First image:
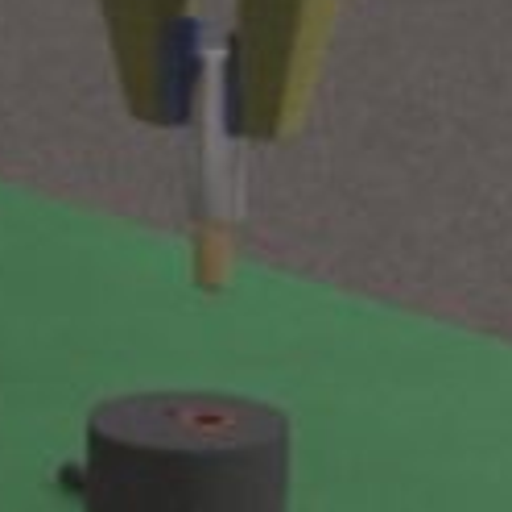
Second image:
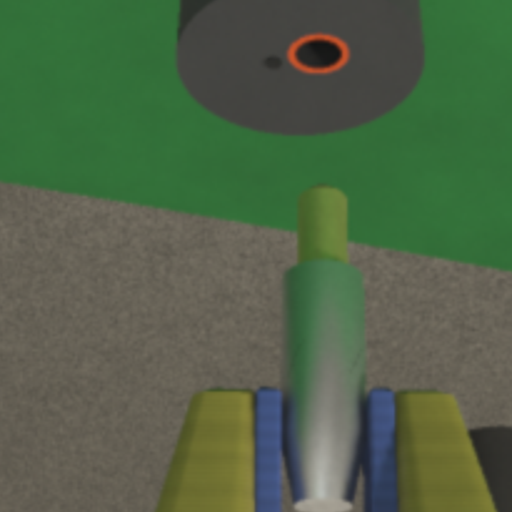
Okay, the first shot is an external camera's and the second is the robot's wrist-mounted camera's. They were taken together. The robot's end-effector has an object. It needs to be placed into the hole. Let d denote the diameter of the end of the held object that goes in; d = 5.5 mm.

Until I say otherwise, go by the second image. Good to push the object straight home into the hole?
Yes. It's lined up and straight, so guide it straight in.
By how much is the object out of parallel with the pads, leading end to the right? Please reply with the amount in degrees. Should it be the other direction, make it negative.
0.8
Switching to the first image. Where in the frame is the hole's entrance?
(207, 419)
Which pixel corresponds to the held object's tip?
(211, 288)
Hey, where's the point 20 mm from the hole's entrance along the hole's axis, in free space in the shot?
(210, 291)
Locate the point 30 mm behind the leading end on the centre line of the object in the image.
(217, 92)
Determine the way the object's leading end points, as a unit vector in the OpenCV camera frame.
[-0.02, 0.99, 0.16]
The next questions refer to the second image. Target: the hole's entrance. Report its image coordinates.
(318, 54)
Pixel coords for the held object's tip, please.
(322, 194)
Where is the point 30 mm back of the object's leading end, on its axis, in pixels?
(323, 448)
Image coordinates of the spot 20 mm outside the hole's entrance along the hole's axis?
(321, 191)
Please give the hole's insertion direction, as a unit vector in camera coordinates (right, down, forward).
[0.00, -0.90, 0.43]
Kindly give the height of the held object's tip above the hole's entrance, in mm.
20.5 mm
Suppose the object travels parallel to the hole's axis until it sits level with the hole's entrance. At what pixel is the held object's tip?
(319, 53)
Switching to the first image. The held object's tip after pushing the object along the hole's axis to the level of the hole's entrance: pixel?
(208, 418)
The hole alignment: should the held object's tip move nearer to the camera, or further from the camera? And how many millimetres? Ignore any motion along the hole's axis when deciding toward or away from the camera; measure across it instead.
Nearer, 0.1 mm
